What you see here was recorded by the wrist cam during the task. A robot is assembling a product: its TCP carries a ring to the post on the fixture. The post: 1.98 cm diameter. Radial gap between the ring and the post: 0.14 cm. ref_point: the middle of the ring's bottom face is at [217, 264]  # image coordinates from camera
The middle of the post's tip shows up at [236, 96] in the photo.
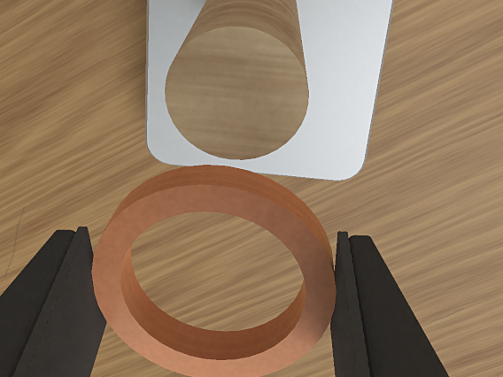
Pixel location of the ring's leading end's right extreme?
[330, 285]
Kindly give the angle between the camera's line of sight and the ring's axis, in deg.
40.8°
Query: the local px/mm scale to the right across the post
7.3
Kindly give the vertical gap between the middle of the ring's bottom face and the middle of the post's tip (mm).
11 mm
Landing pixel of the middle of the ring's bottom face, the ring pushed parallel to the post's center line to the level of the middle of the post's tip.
[225, 212]
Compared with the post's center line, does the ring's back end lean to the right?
No
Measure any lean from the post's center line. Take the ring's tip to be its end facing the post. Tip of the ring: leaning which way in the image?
Right
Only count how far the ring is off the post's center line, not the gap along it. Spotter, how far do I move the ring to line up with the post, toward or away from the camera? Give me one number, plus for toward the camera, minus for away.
+19 mm
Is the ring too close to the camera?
No.
